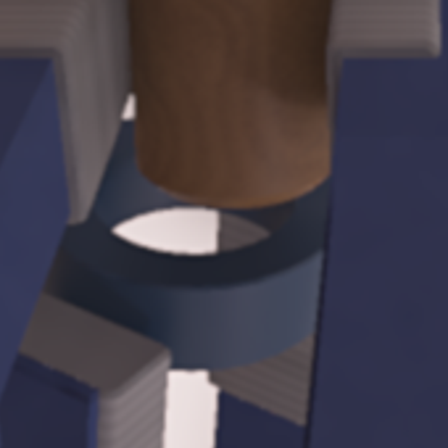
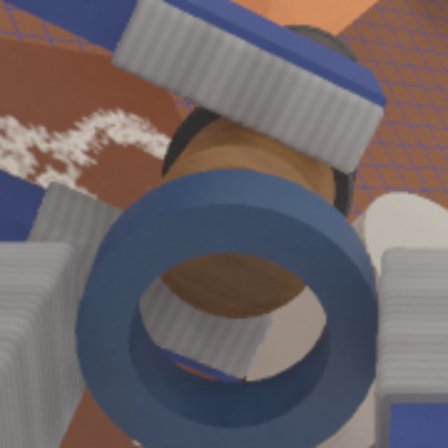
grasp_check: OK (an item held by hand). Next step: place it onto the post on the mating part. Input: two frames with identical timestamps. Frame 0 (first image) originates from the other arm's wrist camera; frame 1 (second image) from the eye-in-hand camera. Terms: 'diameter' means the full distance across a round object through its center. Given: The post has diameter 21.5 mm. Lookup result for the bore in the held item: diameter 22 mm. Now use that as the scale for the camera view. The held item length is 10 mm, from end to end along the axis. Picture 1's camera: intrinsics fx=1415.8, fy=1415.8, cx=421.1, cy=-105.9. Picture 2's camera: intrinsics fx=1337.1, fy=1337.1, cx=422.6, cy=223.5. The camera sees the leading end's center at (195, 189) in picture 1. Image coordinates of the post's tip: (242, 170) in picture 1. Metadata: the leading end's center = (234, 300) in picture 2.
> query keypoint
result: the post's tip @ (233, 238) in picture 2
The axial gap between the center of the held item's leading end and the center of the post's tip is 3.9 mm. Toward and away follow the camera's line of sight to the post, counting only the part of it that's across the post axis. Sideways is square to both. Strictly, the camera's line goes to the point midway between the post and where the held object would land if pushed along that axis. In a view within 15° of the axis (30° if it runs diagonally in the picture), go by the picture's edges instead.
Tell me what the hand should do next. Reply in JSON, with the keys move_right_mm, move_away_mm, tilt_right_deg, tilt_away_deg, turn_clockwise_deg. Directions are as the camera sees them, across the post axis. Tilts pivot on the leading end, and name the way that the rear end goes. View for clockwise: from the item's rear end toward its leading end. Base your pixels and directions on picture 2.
{"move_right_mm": -3.0, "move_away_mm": -5.8, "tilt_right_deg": -7, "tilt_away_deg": -7, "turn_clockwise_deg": 0}
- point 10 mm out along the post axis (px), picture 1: (245, 257)
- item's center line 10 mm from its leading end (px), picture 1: (190, 267)
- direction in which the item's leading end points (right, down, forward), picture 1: [0.11, -0.92, -0.36]
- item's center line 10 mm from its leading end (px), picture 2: (230, 342)
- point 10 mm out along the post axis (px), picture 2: (222, 262)
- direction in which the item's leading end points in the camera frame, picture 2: [-0.08, -0.41, 0.91]
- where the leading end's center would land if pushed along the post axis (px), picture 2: (238, 290)
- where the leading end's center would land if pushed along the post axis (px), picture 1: (193, 156)
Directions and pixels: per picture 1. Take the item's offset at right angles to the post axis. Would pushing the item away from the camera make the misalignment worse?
Yes
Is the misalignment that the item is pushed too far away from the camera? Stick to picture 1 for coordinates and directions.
Yes
